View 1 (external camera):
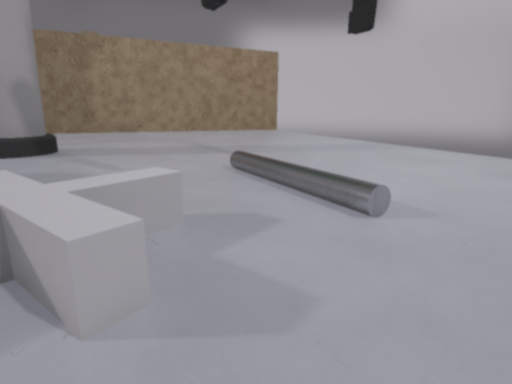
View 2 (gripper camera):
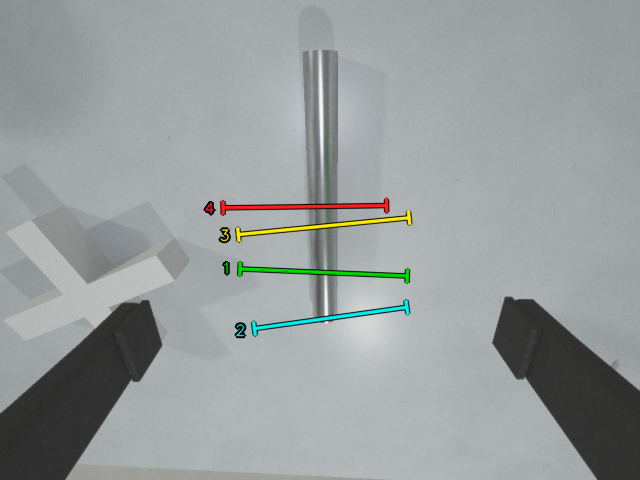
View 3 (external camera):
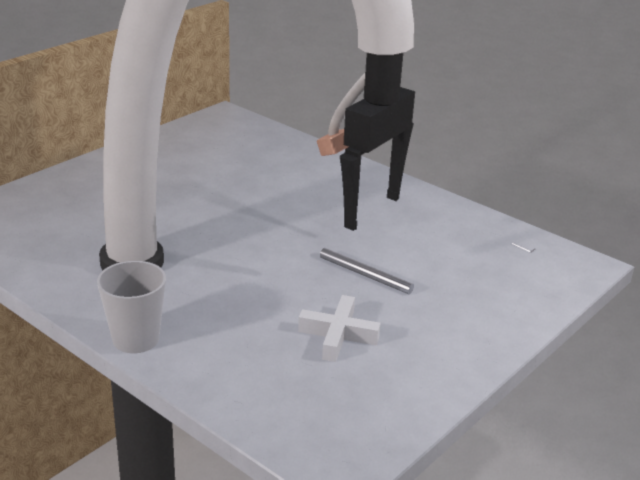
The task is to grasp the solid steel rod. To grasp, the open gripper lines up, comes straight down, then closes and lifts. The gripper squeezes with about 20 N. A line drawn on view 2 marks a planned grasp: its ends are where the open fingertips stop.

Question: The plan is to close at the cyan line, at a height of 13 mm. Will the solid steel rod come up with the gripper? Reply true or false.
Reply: false
